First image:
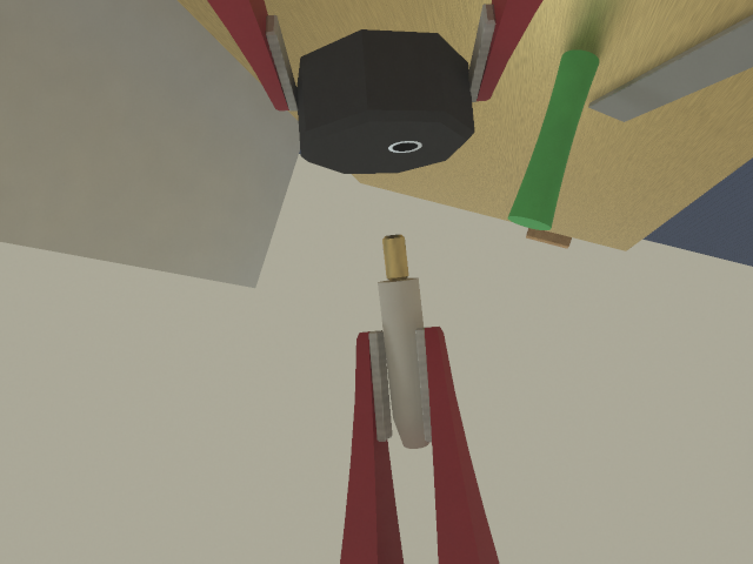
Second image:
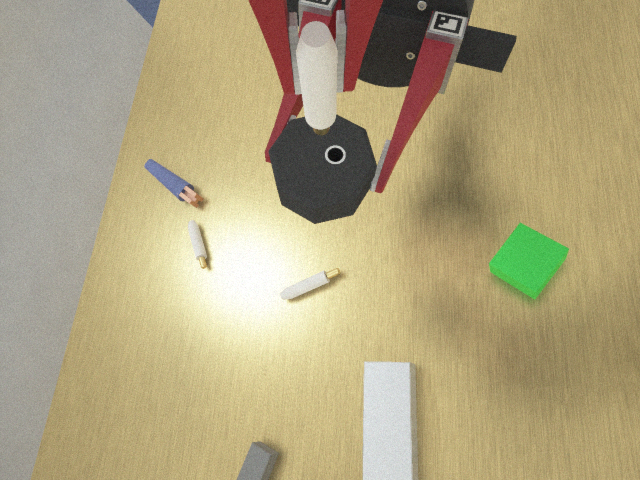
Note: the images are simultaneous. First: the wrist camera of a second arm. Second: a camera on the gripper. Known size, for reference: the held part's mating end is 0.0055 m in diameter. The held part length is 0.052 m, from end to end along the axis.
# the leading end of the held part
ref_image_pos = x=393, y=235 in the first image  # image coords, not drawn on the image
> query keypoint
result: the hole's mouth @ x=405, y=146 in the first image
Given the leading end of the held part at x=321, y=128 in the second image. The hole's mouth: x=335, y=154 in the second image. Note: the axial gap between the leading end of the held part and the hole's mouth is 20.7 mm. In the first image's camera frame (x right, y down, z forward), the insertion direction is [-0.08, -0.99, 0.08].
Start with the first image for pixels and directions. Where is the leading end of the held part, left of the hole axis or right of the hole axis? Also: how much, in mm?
5 mm left
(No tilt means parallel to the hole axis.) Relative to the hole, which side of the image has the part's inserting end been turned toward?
Left
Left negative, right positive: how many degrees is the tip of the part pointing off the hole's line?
-2°
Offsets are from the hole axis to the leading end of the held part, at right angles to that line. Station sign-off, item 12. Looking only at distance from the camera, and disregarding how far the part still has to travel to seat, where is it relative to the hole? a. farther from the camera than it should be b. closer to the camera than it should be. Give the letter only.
a
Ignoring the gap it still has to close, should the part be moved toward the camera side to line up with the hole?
Yes
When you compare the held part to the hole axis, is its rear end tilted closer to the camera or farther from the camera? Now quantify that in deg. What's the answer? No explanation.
8 degrees farther
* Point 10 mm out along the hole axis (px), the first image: x=408, y=187
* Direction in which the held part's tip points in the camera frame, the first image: [-0.11, -0.99, -0.06]
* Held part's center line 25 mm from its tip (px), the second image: x=319, y=92
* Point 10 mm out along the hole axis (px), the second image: x=335, y=141
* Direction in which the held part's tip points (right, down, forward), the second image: [0.03, 0.16, 0.99]
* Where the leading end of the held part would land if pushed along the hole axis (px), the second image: x=322, y=157
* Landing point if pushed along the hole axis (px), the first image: x=386, y=151
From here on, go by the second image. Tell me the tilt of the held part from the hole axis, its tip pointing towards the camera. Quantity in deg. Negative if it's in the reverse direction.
-8
